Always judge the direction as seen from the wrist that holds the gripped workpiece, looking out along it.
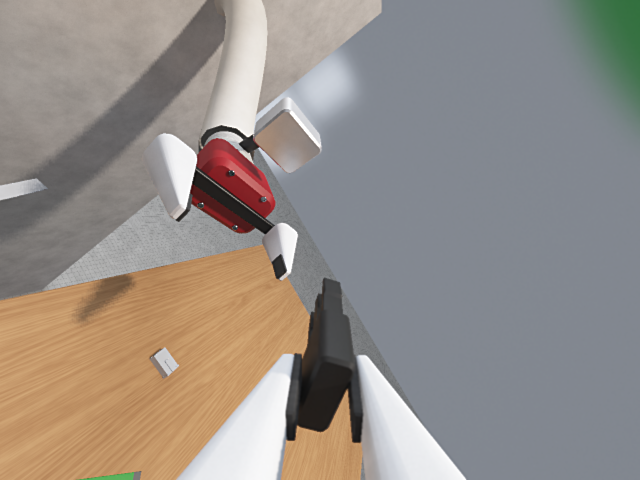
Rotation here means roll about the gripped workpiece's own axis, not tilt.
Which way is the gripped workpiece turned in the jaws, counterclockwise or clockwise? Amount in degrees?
clockwise, 18°

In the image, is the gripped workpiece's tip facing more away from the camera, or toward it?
away

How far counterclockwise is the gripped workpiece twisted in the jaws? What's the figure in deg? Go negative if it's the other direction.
-18
